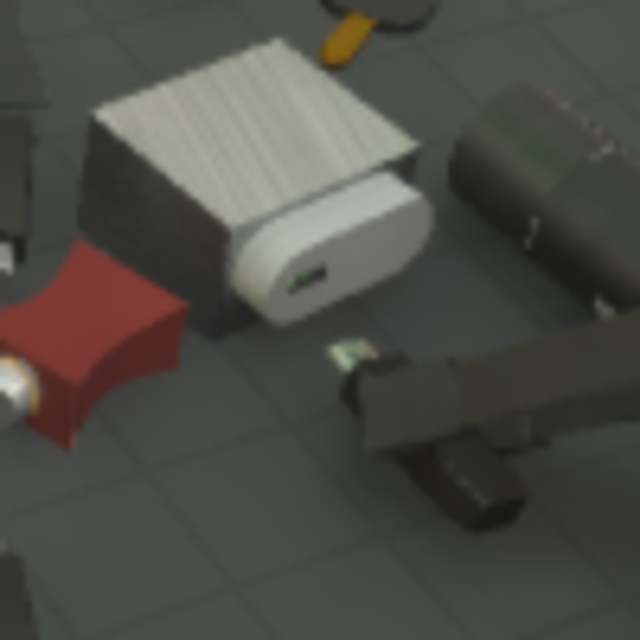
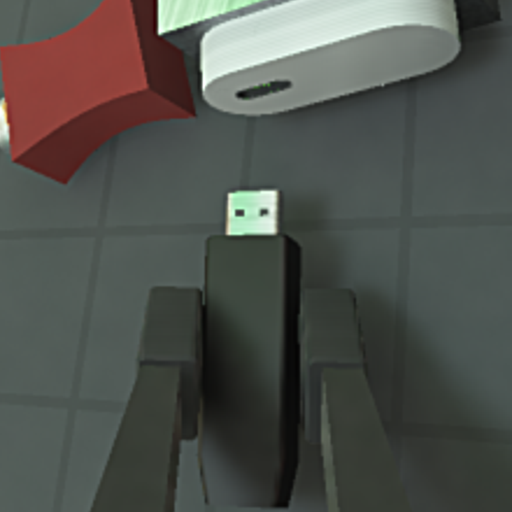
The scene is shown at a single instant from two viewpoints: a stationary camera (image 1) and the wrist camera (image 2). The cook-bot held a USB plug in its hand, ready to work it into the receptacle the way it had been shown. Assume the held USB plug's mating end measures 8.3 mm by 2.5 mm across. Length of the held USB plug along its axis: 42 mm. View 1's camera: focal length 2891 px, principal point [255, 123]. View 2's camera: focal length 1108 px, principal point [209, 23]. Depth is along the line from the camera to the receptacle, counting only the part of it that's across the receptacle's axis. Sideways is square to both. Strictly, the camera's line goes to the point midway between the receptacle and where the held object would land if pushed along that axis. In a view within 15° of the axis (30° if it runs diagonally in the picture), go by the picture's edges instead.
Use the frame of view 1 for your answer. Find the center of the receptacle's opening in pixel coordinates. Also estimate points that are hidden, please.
[307, 279]
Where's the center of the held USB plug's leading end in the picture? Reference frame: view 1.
[345, 347]
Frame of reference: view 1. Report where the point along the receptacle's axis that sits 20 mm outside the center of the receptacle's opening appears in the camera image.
[387, 345]
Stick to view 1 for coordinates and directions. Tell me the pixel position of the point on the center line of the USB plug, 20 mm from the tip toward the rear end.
[416, 424]
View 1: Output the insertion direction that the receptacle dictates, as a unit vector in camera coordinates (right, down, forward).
[-0.65, -0.52, 0.55]
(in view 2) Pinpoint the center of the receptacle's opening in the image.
[263, 89]
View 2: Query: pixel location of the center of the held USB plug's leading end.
[255, 192]
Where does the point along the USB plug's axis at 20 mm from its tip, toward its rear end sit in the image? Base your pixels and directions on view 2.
[251, 332]
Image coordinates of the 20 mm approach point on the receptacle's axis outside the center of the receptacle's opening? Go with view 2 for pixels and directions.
[269, 218]
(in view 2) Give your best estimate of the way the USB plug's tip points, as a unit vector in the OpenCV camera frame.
[0.04, -0.92, 0.38]
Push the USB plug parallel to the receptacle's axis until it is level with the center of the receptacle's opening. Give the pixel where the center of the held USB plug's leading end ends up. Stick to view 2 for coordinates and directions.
[251, 102]
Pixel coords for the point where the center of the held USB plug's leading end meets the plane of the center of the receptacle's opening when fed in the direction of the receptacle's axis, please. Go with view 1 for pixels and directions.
[288, 299]
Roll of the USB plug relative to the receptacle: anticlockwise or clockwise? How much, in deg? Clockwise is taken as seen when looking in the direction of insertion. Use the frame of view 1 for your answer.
12.8° clockwise
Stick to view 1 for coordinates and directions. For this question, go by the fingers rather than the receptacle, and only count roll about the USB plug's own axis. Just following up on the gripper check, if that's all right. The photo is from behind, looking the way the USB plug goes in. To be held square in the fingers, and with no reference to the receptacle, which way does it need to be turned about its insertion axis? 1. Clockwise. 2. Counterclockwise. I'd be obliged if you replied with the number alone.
1
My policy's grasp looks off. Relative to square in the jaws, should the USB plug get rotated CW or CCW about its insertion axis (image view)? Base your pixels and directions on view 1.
CW
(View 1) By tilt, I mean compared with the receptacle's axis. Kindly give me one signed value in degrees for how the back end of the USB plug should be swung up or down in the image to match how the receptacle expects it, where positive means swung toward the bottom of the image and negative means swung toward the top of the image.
-6.5°
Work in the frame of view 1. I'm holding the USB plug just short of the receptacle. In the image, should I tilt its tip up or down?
Down
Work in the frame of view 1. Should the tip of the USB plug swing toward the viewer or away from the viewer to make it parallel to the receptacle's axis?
toward
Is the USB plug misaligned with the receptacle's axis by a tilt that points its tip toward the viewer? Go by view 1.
no
